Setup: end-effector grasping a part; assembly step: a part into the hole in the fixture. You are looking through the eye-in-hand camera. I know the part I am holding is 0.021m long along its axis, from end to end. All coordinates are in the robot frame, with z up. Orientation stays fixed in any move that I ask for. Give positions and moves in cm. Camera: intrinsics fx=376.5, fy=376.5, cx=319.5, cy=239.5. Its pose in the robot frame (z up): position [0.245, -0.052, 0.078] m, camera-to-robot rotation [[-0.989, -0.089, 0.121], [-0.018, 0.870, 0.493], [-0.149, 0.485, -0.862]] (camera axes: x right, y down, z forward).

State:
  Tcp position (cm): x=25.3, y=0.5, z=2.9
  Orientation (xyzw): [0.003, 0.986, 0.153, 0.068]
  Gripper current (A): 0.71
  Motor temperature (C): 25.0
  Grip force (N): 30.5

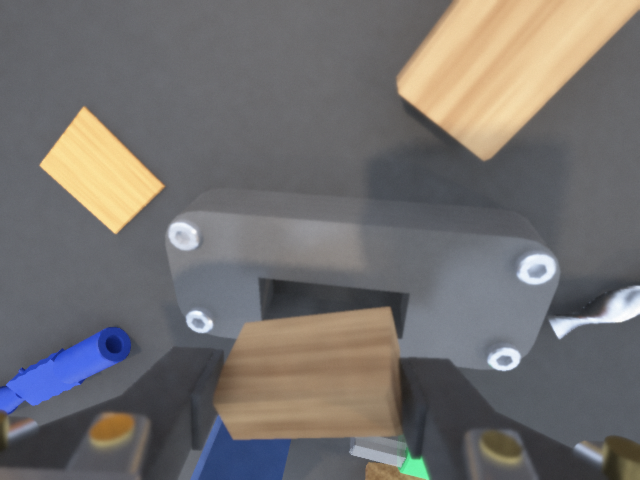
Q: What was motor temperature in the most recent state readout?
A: 25.0 C
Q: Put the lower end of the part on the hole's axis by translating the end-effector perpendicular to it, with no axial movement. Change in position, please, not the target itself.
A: x=-0.1, y=-0.2, z=0.0
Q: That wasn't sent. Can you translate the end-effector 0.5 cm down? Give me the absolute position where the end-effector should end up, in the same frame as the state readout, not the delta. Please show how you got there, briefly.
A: Now at x=25.3, y=0.5, z=2.9
Move by x=0.0, y=0.0, z=-0.5
x: 25.3 + 0.0 = 25.3
y: 0.5 + 0.0 = 0.5
z: 2.9 - 0.5 = 2.4
Answer: x=25.3, y=0.5, z=2.4
